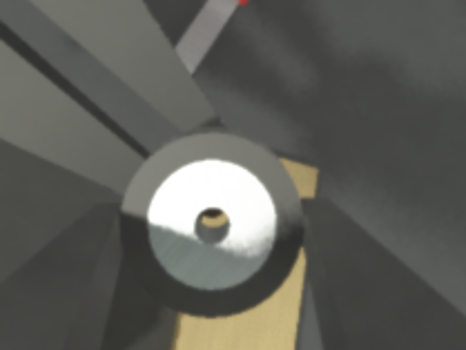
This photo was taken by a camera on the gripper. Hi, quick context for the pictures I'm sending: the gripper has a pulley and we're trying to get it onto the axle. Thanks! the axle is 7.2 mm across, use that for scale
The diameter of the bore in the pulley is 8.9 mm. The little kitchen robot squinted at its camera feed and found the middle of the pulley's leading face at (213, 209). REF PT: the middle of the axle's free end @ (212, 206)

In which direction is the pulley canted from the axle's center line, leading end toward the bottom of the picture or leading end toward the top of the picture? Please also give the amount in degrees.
1° down
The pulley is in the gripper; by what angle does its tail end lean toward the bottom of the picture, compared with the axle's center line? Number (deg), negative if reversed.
-1
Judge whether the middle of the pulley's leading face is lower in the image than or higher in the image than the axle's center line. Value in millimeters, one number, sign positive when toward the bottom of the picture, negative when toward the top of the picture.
1
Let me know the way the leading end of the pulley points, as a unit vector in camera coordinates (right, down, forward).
[-0.03, 0.02, 1.00]
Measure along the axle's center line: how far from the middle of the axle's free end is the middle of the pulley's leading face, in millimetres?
Can't tell exactly when looking along the axis: probably 0 to 4 mm. A look from the side would help.
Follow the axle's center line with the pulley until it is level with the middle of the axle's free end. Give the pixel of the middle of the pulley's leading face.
(213, 208)
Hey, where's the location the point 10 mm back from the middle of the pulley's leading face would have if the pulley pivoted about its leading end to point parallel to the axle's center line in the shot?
(213, 218)
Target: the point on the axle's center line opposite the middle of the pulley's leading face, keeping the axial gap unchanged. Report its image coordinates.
(211, 207)
